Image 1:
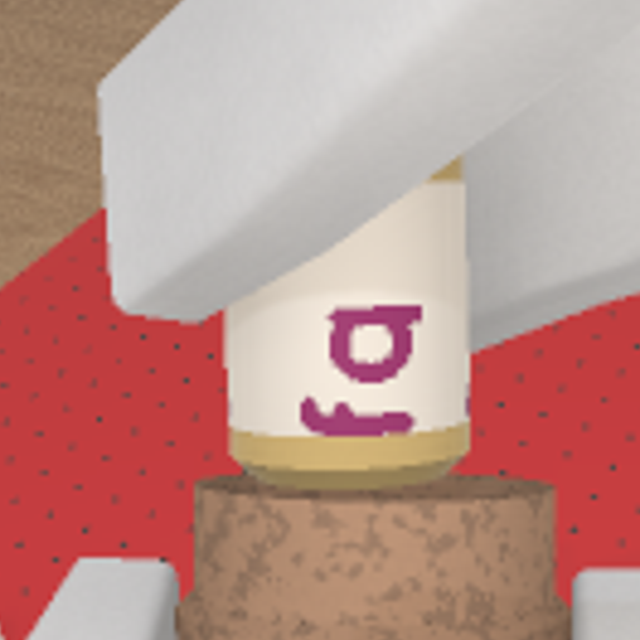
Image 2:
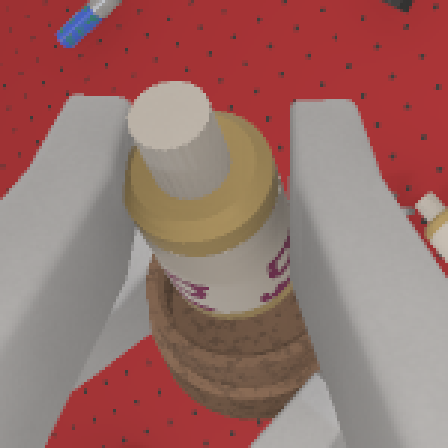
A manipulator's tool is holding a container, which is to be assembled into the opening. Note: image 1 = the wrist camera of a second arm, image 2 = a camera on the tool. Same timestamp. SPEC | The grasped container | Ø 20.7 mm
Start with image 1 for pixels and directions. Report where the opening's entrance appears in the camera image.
(374, 485)
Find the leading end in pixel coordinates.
(351, 472)
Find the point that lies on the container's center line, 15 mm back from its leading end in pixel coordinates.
(346, 299)
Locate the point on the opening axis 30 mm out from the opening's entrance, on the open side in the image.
(378, 137)
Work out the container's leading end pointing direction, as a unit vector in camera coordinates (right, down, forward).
[0.03, 1.00, -0.04]
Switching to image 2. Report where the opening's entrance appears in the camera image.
(243, 278)
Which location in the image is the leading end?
(239, 263)
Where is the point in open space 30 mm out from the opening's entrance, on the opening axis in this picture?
(219, 178)
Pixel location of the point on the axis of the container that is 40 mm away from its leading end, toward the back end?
(174, 127)
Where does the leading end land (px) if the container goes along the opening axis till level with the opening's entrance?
(239, 266)
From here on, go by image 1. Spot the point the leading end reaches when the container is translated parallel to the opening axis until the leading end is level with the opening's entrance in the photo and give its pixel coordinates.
(351, 483)
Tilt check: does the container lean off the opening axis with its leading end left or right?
Right
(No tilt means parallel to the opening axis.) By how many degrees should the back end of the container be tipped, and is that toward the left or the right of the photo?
2°, toward the right.
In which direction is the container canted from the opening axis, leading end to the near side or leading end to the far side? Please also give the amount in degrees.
Far side, 5°
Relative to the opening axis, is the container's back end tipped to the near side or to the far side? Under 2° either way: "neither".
Near side
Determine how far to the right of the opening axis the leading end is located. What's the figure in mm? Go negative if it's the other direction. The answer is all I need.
-2.0
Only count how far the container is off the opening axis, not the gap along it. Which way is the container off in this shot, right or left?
It's off to the left.
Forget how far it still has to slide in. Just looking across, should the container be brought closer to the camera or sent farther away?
closer
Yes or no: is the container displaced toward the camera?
No
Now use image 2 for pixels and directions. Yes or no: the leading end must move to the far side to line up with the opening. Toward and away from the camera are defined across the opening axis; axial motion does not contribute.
No
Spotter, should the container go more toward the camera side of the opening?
Yes
